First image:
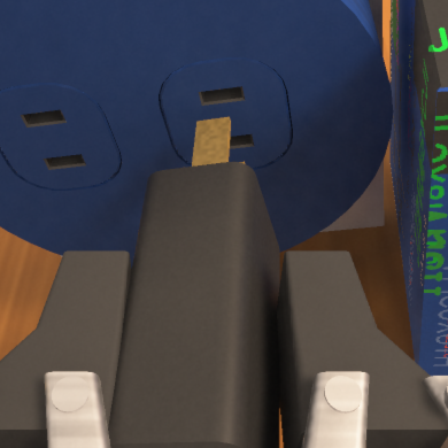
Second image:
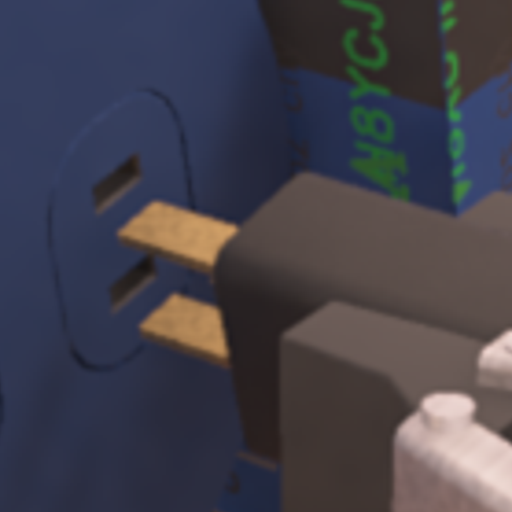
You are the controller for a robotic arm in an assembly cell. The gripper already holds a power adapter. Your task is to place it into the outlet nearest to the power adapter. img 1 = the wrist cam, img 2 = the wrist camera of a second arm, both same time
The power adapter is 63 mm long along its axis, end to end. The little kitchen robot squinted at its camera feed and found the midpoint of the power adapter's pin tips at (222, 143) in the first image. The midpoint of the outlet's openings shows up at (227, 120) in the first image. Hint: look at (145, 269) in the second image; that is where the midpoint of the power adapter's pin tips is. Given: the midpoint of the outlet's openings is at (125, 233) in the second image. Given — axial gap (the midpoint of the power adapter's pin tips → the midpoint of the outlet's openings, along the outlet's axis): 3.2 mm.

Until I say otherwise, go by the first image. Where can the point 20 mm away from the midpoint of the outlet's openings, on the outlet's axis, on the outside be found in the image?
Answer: (227, 199)

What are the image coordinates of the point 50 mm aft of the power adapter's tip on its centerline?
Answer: (202, 394)

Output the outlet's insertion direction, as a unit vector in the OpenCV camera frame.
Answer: [0.02, -0.71, 0.70]

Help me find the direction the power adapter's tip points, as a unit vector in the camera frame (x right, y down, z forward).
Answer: [0.07, -0.72, 0.69]

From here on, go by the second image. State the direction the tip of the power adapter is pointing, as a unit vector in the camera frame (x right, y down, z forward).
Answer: [-0.85, -0.28, 0.45]

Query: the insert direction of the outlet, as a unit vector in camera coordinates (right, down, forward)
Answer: [-0.88, -0.25, 0.41]

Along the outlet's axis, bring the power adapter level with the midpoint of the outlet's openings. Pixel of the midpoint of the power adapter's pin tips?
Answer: (121, 262)

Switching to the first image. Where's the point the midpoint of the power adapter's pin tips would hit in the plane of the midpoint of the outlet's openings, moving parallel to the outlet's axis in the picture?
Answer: (222, 131)

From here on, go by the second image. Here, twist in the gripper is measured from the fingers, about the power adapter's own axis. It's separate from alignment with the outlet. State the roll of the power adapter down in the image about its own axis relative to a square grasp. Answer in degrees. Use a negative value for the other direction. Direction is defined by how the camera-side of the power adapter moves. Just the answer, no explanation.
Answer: 15

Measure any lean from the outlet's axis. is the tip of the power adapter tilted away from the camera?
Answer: yes

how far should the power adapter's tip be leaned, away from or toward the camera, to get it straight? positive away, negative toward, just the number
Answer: -2°

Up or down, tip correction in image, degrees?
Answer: Down 2°

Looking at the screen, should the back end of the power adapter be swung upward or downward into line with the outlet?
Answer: upward

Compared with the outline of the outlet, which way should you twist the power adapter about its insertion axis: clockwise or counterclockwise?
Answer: Twist it clockwise.

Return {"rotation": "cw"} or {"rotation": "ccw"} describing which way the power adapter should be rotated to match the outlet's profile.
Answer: {"rotation": "cw"}

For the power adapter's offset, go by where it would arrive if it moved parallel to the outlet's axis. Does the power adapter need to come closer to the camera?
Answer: Yes.

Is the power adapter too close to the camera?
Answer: No.

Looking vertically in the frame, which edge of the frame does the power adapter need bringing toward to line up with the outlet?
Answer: The top edge
